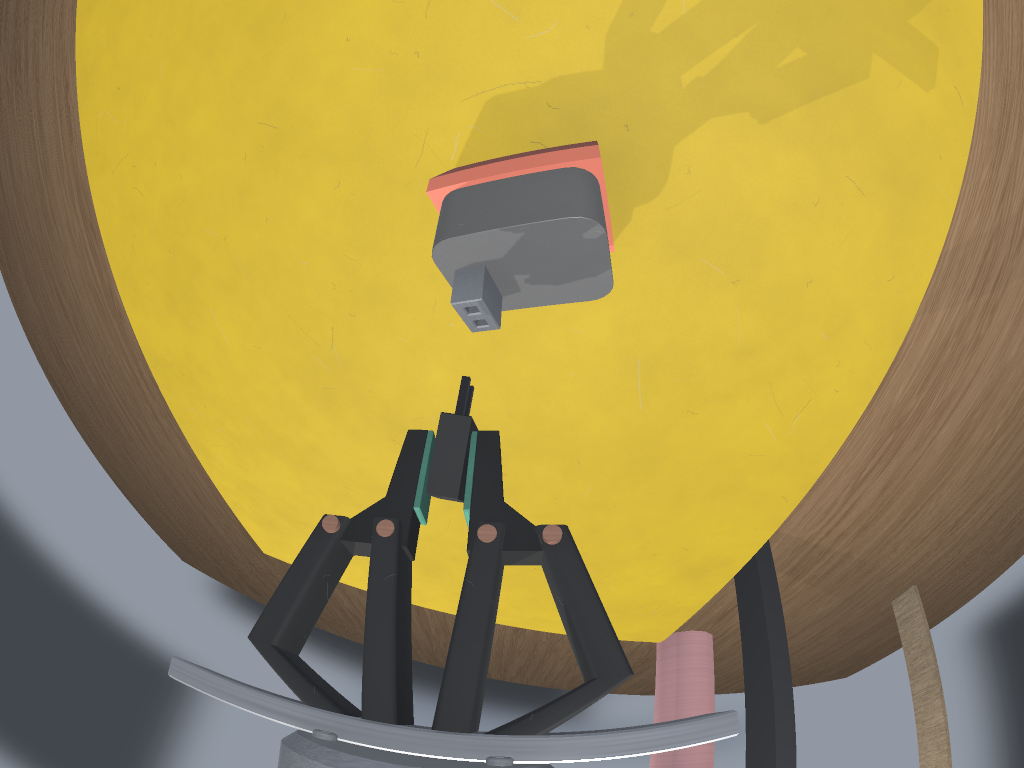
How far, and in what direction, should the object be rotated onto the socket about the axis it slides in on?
14 degrees counterclockwise
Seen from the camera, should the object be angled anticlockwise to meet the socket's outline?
Yes
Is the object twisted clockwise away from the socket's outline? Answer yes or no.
Yes
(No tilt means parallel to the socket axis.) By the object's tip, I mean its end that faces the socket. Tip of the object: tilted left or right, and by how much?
Right by 6°
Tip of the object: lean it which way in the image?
Left
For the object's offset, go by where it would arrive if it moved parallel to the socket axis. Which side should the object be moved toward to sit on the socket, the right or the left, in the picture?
right
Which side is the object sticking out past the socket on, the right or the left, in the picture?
left
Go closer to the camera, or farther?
Closer.
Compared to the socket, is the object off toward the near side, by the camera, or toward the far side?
Toward the far side, 3.7 mm.
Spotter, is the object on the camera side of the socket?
No
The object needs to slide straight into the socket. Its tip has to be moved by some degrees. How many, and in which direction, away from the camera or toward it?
4 degrees, away from the camera.
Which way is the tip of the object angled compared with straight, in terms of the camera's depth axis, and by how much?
Toward the camera, 4°
